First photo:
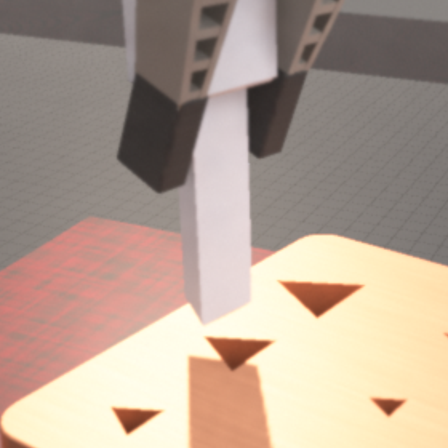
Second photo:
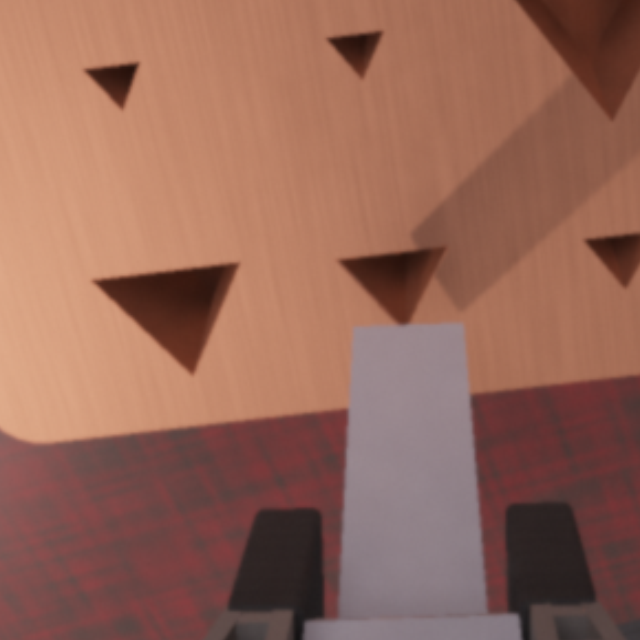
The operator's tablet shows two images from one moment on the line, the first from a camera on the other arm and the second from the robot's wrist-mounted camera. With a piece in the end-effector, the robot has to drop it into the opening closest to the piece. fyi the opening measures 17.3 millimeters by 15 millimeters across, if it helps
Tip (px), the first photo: (213, 311)
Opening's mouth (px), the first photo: (237, 348)
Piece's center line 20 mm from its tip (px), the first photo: (209, 232)
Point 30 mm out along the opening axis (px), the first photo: (237, 231)
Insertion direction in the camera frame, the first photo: [-0.01, 0.92, 0.39]
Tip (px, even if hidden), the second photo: (409, 345)
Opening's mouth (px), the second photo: (396, 280)
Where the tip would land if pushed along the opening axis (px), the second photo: (409, 312)
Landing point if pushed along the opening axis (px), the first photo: (213, 342)
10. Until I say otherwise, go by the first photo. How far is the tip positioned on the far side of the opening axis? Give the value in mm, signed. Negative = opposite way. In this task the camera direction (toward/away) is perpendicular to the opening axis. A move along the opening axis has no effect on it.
+3
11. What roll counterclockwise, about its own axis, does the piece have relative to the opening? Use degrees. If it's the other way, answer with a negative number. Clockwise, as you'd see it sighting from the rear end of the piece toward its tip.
-6
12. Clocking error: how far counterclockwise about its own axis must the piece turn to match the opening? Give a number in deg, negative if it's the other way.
+6
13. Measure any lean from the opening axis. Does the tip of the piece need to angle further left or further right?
Further left
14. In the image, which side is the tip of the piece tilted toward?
Right
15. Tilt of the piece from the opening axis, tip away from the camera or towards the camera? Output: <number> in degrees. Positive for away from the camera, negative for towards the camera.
-1
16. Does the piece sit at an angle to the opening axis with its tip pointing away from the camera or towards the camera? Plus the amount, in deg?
1 degree towards
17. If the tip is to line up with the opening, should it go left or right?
Right
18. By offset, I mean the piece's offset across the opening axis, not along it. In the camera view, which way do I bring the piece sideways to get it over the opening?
To the right
